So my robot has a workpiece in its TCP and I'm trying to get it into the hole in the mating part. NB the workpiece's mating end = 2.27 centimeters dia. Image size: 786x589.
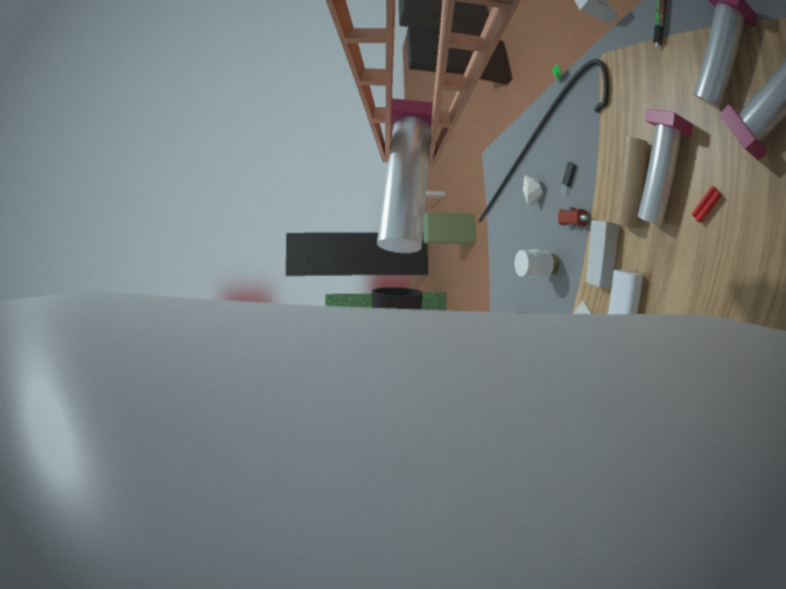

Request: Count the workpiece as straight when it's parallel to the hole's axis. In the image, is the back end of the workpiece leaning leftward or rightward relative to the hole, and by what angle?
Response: Rightward, 4°

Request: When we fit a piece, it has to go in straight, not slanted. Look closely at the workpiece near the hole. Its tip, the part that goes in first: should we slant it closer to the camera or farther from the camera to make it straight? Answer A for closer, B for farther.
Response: B

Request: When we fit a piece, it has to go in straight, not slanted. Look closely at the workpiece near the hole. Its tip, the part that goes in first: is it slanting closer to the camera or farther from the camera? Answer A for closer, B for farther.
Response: A
